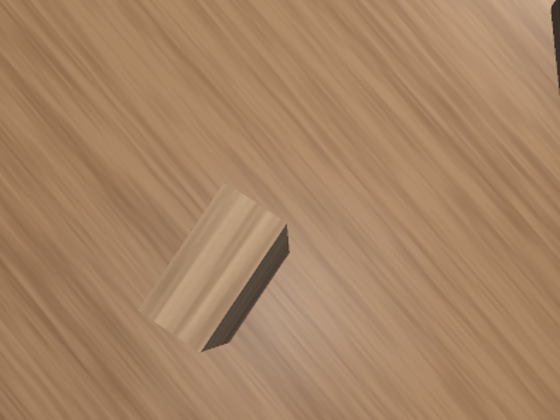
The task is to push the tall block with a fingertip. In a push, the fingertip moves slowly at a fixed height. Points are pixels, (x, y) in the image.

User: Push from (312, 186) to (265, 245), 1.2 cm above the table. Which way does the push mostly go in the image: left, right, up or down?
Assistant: down

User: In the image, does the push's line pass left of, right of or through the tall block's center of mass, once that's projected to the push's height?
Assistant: Through it

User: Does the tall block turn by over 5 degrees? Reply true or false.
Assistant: false
